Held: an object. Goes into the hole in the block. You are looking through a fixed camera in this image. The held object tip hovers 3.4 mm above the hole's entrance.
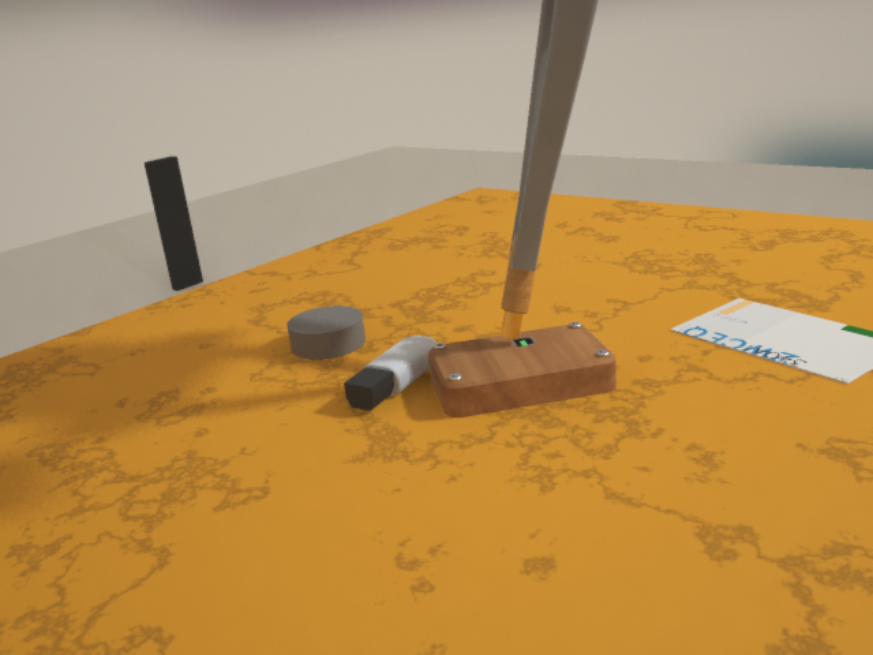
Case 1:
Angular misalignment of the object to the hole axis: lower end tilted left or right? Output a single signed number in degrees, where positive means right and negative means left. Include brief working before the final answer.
Lower end at [509, 337]
20 mm back along its center line: [517, 291]
If it were straight, that would be at [506, 293]
The difference has a component of 10.9 px right
At about 2.37 px/mm, that's 10.9 / 2.37 = 4.6 mm
Its upper end leans asin(4.6 / 20) = 13° that way, so its lower end points left
Answer: -13
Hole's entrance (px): [523, 341]
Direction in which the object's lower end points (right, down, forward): [-0.15, 0.96, 0.23]
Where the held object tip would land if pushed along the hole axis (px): [510, 344]
